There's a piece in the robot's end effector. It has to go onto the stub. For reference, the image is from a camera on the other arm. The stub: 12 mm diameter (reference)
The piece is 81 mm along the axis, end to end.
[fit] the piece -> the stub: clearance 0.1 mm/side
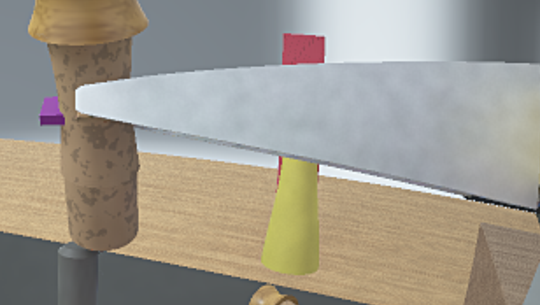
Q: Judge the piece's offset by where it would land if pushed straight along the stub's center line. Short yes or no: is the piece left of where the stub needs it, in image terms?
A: No
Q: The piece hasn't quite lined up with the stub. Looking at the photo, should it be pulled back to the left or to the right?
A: It should be pulled back to the left.
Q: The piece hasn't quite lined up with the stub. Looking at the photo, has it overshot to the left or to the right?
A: It has overshot to the right.
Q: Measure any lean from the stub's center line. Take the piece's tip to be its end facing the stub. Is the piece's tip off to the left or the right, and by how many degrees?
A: The right, 3°
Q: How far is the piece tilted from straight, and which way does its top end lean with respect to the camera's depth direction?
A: 19 degrees, top end toward the camera
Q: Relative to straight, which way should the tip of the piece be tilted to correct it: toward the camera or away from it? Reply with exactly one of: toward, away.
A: toward
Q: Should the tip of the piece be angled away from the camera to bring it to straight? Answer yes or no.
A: no
